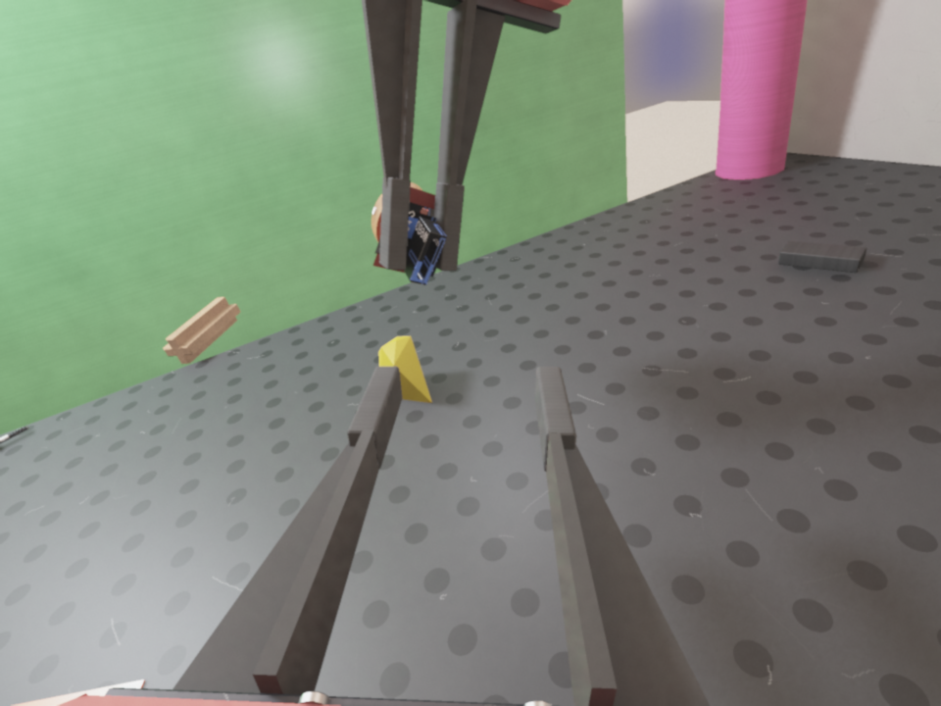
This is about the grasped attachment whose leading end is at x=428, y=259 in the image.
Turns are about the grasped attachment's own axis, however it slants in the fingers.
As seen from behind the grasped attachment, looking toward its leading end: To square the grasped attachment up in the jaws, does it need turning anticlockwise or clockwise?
clockwise

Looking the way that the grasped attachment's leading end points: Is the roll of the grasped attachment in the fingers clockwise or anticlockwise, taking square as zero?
anticlockwise

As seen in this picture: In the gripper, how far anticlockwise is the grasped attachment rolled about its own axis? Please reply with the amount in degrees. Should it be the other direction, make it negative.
-12

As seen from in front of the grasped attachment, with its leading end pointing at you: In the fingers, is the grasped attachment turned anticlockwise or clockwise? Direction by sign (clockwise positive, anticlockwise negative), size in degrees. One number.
12
